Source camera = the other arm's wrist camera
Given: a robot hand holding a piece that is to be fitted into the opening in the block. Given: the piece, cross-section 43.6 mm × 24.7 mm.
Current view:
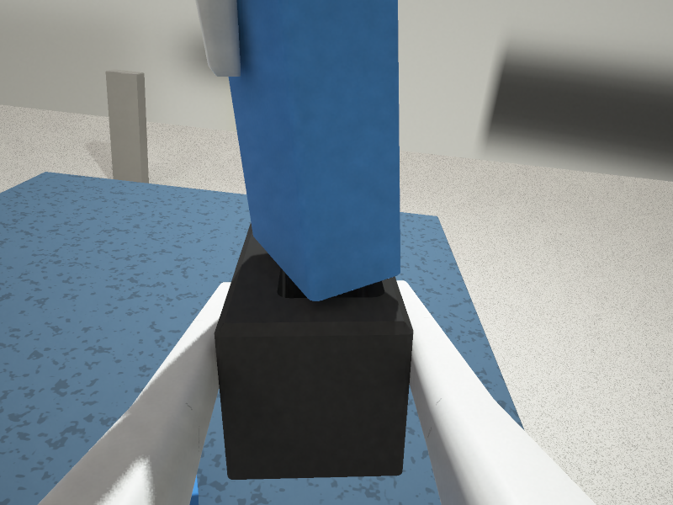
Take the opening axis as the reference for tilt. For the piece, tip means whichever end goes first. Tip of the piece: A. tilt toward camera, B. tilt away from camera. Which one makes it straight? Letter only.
A
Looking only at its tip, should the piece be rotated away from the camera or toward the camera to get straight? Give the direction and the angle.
Toward the camera, 5°
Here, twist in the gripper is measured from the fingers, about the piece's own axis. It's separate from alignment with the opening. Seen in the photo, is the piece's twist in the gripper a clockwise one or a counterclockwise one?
It's a counterclockwise twist.
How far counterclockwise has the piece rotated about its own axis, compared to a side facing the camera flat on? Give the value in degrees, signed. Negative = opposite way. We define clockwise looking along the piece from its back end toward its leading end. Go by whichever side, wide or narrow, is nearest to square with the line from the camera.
+23
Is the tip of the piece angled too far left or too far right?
Too far right
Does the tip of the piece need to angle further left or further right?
Further left
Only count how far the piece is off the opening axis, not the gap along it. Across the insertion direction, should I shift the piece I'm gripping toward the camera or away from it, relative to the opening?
I should shift it away from the camera.
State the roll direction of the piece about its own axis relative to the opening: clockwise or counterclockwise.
counterclockwise
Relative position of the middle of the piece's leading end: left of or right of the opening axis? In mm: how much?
left, 2 mm
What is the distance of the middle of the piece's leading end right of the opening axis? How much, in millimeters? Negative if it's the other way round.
-2
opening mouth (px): (328, 260)
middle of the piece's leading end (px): (320, 252)
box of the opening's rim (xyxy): [276, 232, 386, 298]
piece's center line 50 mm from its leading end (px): (302, 55)
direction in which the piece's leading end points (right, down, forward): [0.07, 0.88, 0.46]
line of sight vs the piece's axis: 62 deg
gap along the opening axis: 5 mm
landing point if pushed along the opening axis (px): (320, 271)
